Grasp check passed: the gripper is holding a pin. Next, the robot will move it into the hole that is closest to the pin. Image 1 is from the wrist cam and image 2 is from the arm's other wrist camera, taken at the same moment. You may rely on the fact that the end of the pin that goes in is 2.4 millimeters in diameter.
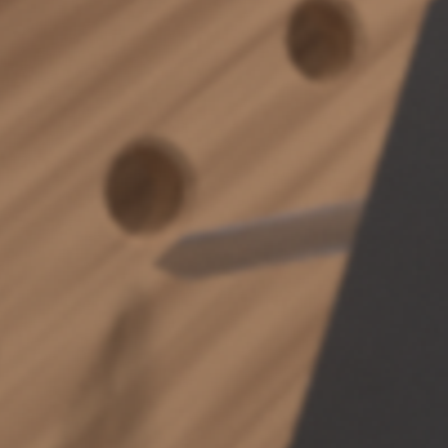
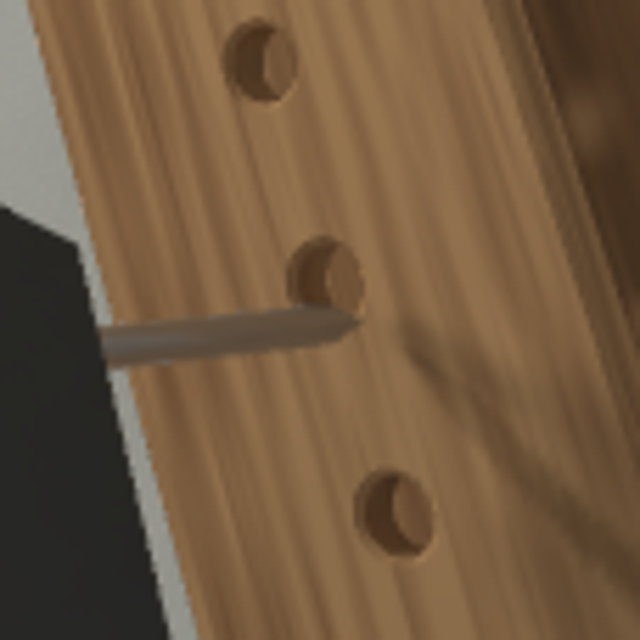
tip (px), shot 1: [155, 264]
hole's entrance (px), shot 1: [149, 190]
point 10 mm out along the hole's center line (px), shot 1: [245, 176]
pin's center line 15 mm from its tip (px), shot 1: [310, 233]
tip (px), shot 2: [360, 321]
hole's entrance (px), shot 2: [325, 285]
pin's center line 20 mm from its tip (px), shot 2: [154, 343]
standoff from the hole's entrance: 2 mm
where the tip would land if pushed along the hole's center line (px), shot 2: [376, 318]
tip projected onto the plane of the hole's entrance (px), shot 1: [138, 265]
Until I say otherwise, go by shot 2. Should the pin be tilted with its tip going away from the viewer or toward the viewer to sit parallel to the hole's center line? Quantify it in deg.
away, 2 degrees
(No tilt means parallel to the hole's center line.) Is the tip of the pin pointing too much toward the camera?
Yes
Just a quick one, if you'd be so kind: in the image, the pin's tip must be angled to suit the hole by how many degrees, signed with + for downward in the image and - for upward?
-2°
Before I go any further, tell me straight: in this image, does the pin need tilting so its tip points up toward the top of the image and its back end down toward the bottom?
Yes
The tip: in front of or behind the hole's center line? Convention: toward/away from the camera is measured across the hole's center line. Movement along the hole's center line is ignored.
in front
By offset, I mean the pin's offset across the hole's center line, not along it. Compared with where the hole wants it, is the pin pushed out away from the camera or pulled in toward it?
Pulled in
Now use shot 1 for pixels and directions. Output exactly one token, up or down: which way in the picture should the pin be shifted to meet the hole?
up
